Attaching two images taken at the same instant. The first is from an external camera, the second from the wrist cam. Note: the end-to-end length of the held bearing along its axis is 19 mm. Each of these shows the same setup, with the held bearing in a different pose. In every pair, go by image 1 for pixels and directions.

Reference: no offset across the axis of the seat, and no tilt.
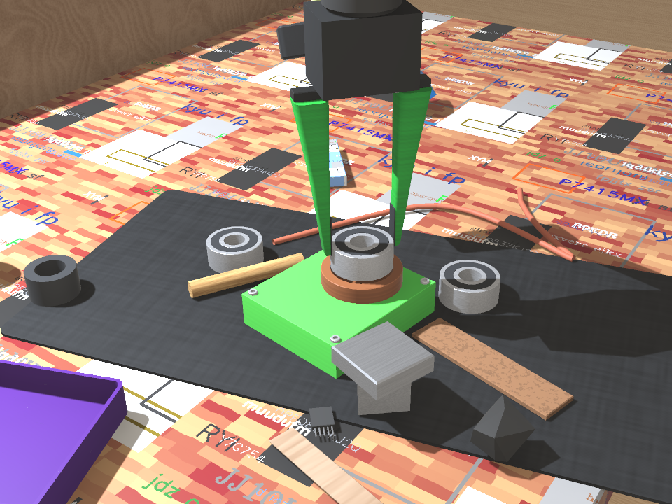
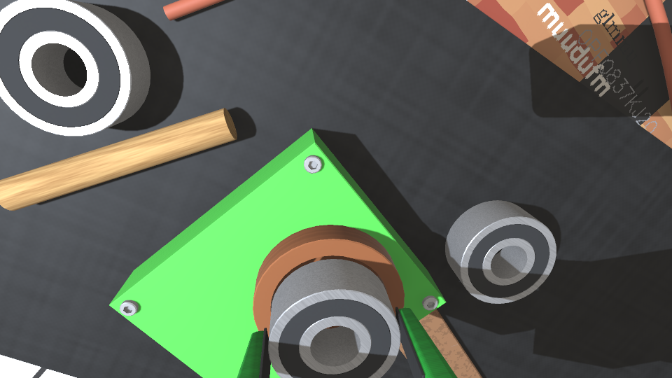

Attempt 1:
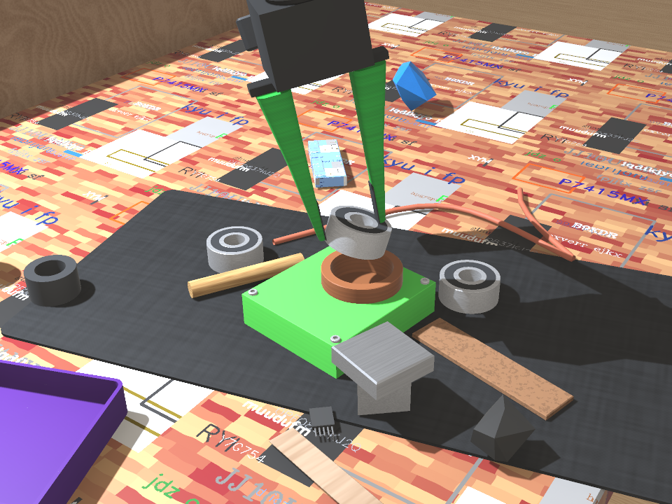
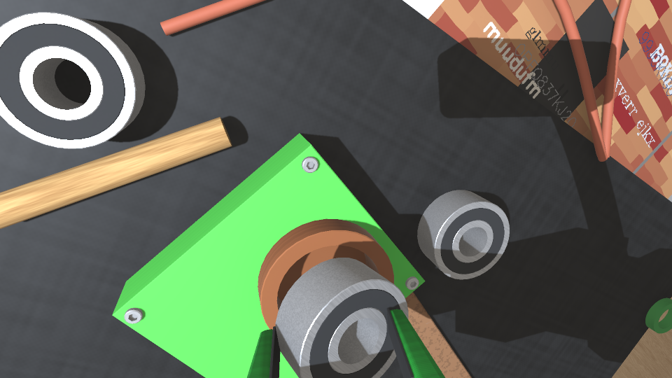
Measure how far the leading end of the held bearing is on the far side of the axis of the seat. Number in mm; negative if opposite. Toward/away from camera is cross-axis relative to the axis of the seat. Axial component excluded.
2.9
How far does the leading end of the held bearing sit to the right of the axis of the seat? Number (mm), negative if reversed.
-5.3
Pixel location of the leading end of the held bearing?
(354, 243)

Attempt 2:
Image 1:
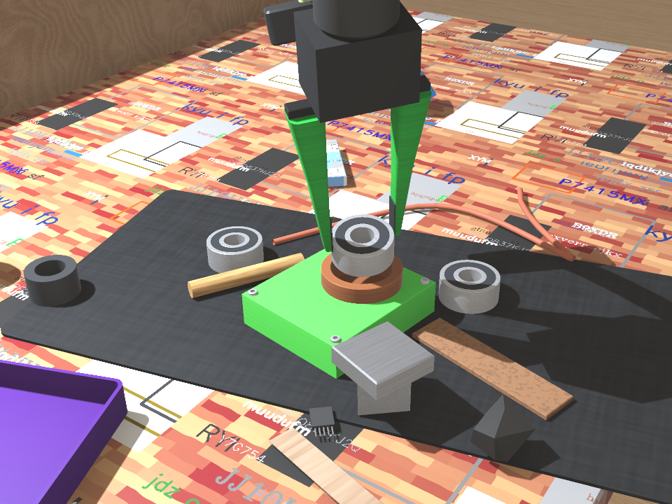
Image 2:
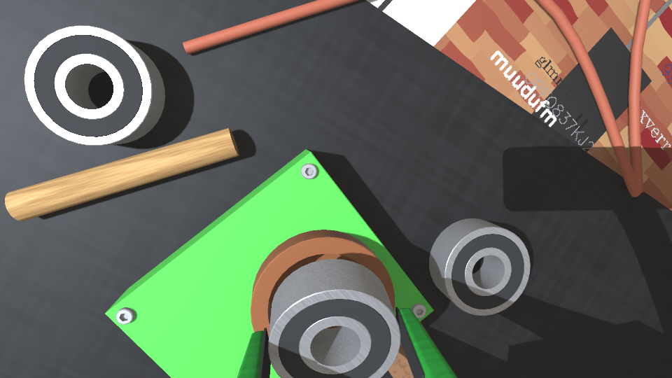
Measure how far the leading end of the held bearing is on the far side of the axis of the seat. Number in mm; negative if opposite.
2.9
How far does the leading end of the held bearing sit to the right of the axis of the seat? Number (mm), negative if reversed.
0.5
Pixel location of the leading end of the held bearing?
(362, 254)
